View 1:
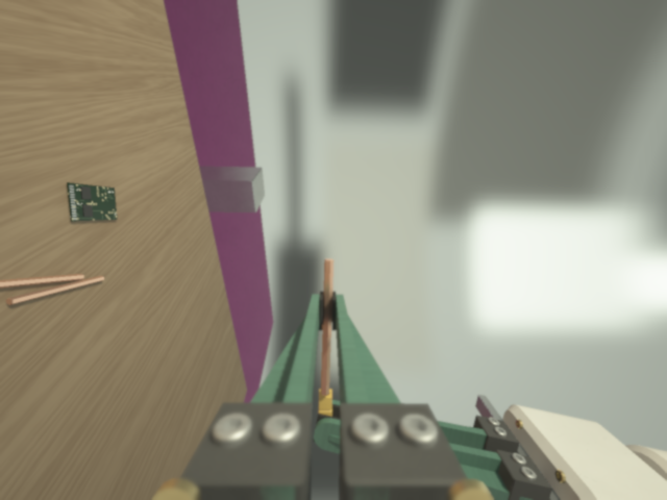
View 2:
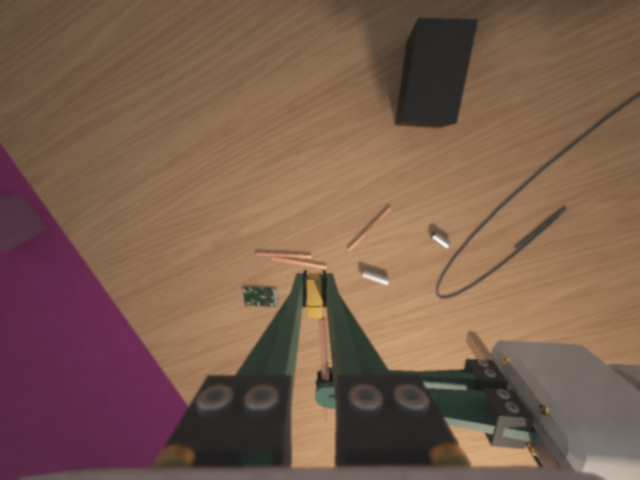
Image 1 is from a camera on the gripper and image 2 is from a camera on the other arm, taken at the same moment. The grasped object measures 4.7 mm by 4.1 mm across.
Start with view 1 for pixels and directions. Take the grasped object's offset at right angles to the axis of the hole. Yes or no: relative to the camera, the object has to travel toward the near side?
No

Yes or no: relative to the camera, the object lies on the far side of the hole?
No

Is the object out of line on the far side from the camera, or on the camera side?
On the camera side, 4 mm.

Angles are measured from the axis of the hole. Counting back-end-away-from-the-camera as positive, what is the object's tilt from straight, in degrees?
-3 degrees
